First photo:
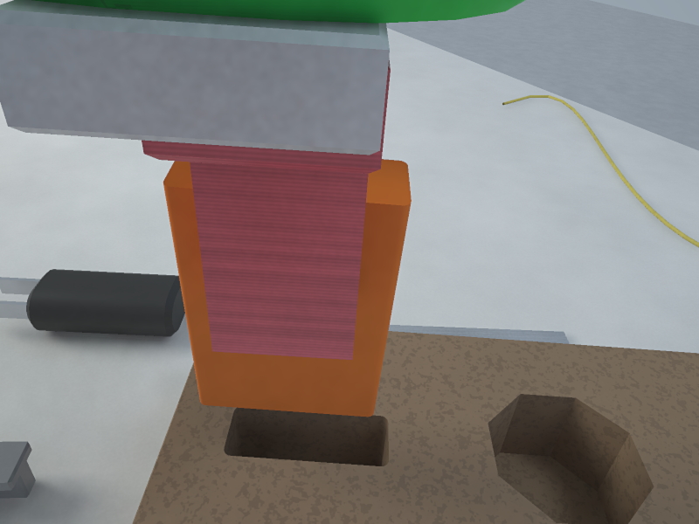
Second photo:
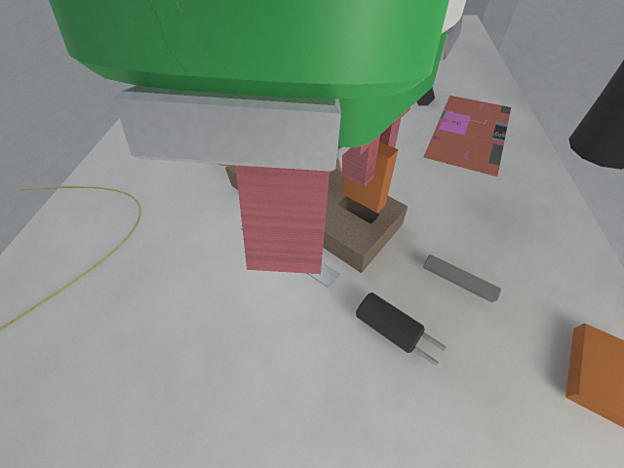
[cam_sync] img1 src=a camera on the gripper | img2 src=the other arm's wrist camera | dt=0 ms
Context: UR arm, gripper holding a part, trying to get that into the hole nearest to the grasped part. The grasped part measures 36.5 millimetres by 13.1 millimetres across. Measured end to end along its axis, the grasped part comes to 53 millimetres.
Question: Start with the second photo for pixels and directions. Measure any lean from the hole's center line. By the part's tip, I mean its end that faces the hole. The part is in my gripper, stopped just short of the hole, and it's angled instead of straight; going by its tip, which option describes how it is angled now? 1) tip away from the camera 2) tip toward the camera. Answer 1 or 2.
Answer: 2
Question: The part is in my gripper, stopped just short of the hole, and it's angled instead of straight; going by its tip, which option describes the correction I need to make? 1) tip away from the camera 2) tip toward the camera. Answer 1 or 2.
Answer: 1
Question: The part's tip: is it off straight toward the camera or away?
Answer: Toward, by 5°.
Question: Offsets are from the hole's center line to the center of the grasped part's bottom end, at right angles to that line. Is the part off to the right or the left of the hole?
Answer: It's off to the right.
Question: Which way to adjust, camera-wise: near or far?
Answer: Far.
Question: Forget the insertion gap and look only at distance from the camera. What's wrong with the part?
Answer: Too close to the camera.
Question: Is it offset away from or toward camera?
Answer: Toward
